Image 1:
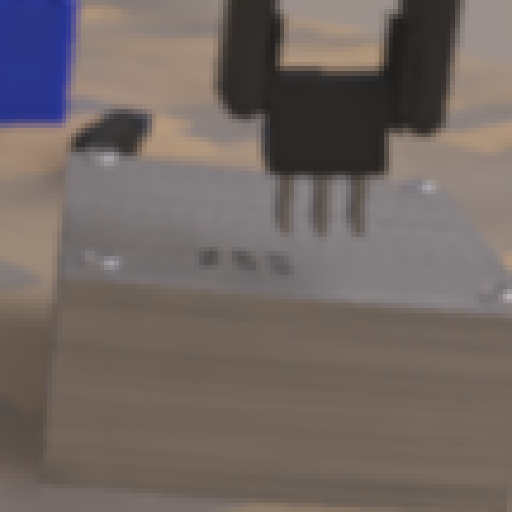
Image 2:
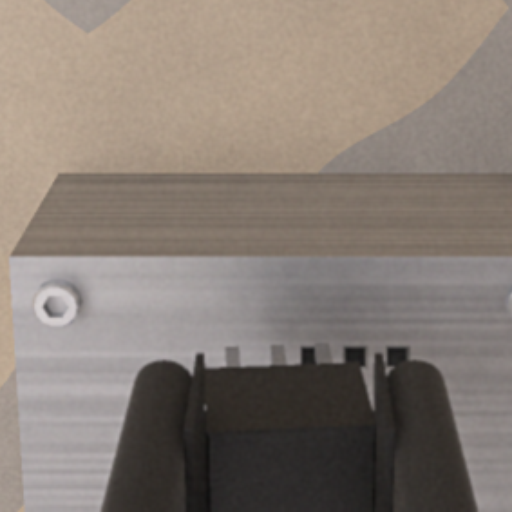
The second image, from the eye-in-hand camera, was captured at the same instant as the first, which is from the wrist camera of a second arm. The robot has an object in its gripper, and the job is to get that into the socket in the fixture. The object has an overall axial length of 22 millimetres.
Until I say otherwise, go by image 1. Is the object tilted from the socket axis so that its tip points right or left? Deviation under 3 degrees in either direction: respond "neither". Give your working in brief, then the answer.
Tip at (318, 229)
20 mm back along its center line: (326, 89)
If it were straight, that would be at (337, 89)
The difference has a component of 10.8 px left
At about 7.29 px/mm, that's 10.8 / 7.29 = 1.5 mm
Its rear end leans asin(1.5 / 20) = 4° that way, so its tip points right
Answer: Right

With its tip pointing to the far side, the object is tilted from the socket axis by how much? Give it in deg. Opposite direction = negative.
1

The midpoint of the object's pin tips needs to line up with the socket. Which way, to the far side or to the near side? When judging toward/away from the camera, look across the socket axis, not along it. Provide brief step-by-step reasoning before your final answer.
Image 1: tip at (318, 229), socket at (244, 260)
Image 2: tip at (277, 371), socket at (354, 377)
Let g be the gap along the axis, d the offset away from image 1's camera, and s the offset to the right in image 1
s ≈ 9.8 mm
In image 1 it looks 5.6 mm out along the axis: 0.96 g + 0.28 d - 0.01 s = 5.6
In image 2 it looks -1.5 mm out along the axis: 0.48 g + 0.85 d - 0.22 s = -1.5
Solving: g = 6.8 mm, d = -3.1 mm
Answer: Far side

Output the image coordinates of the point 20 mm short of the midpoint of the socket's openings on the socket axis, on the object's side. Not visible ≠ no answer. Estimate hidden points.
(261, 123)

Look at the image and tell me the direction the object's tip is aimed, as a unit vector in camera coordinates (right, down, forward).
[-0.04, 0.99, 0.17]

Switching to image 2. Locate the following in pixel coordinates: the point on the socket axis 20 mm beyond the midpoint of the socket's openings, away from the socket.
(365, 472)

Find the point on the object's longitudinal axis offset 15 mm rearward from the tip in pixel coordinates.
(286, 442)

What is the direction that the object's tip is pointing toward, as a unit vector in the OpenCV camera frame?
[-0.08, -0.24, 0.97]

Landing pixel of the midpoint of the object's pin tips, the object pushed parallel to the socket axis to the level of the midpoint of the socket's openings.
(277, 344)

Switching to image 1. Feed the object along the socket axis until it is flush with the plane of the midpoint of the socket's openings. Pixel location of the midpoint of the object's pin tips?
(312, 275)
